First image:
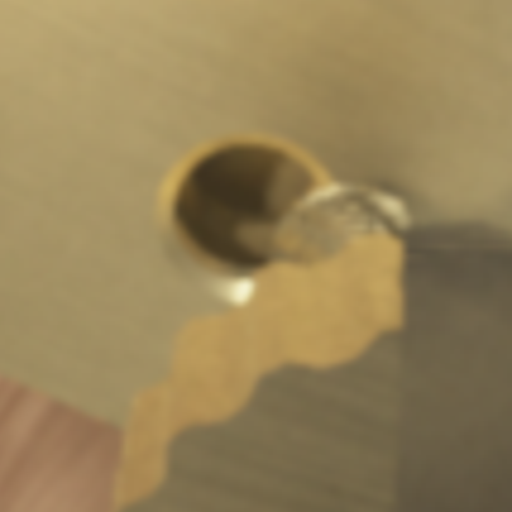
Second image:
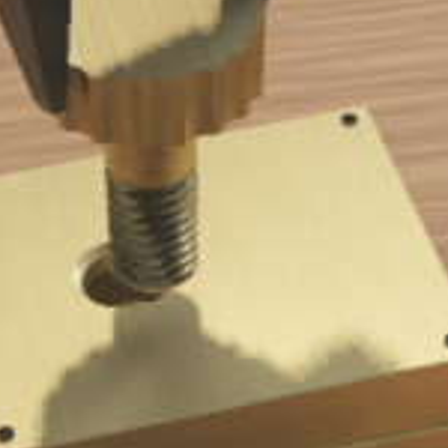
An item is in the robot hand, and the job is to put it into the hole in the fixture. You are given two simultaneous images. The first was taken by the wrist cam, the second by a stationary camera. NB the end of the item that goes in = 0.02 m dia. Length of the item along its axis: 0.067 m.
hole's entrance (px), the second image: [125, 272]
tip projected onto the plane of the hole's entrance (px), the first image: [344, 222]
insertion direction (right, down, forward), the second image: [0.05, 0.78, 0.63]
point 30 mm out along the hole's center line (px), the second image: [112, 166]

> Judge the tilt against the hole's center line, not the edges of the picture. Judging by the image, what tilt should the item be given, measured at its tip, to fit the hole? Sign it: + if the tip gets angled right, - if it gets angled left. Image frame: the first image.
3°

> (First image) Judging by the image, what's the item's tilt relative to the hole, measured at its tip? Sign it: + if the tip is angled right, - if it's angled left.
-3°

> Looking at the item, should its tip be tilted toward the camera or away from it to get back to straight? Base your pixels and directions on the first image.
toward
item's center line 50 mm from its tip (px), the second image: [148, 79]
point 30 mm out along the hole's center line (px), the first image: [236, 329]
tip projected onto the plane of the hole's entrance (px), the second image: [158, 300]
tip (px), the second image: [154, 264]
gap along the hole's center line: 10.2 mm
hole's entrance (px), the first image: [248, 220]
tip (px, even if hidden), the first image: [346, 255]
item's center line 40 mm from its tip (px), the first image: [386, 420]
